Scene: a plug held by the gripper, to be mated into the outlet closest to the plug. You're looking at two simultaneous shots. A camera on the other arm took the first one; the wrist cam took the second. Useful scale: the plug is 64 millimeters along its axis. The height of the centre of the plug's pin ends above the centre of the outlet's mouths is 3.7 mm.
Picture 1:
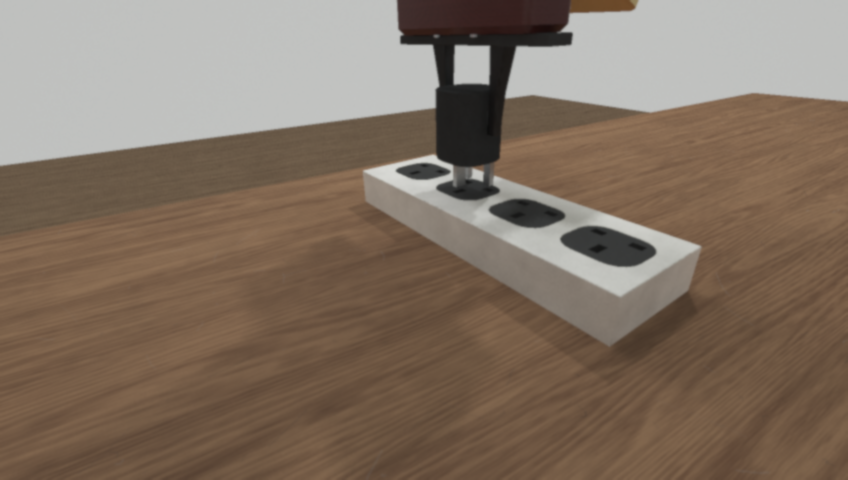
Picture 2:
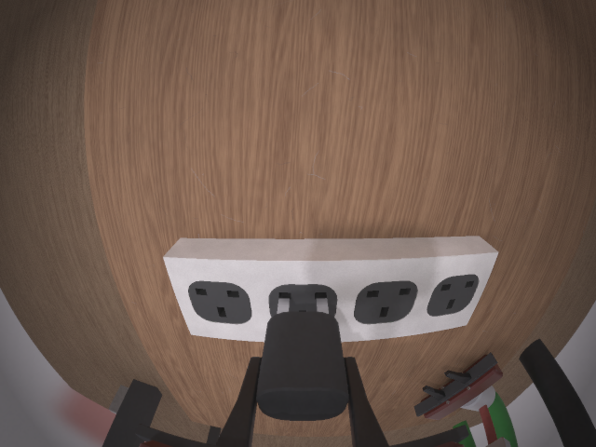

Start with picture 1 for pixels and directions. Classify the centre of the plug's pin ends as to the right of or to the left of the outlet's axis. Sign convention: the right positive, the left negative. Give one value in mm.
-0.2
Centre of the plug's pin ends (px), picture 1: (467, 183)
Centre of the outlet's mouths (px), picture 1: (467, 188)
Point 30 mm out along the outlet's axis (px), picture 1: (468, 146)
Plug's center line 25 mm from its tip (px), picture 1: (468, 148)
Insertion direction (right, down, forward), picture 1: [0.03, 0.89, 0.45]
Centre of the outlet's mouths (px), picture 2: (302, 307)
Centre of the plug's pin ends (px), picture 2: (302, 311)
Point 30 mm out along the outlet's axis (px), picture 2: (302, 344)
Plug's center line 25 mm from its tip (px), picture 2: (302, 342)
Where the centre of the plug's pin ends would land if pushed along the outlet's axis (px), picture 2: (302, 307)
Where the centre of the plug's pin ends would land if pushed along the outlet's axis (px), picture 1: (467, 188)
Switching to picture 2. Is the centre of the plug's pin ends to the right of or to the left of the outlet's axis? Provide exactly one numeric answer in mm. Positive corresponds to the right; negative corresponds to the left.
0.0
